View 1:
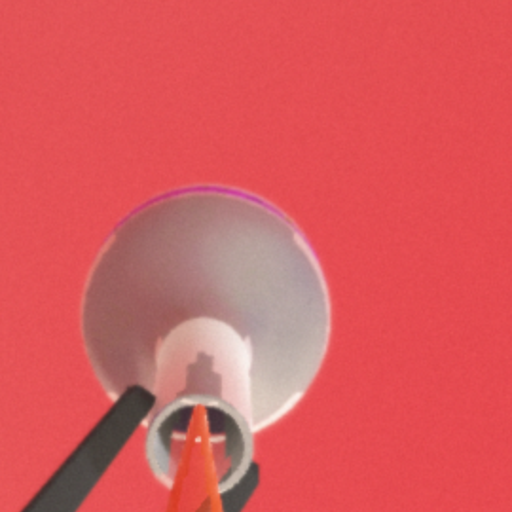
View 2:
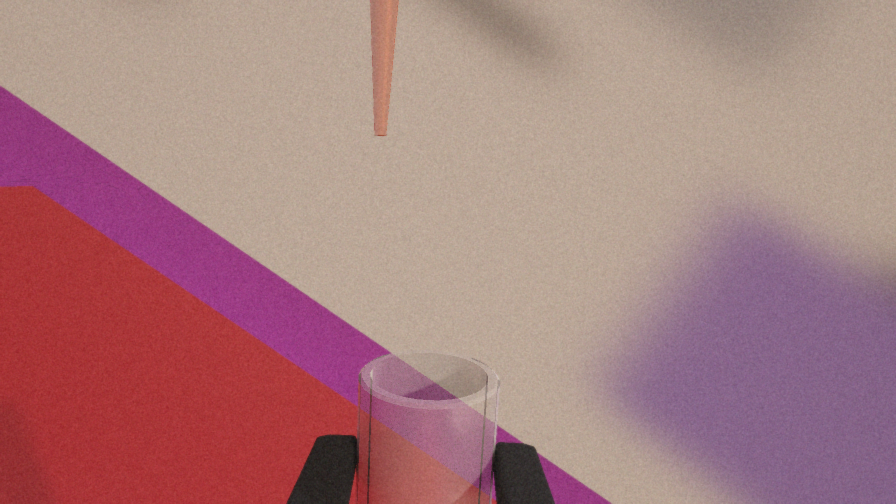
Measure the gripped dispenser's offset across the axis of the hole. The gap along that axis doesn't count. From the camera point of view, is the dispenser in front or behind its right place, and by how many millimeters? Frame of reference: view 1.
In front, 14.5 mm
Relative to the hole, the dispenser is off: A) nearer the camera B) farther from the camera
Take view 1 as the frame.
A
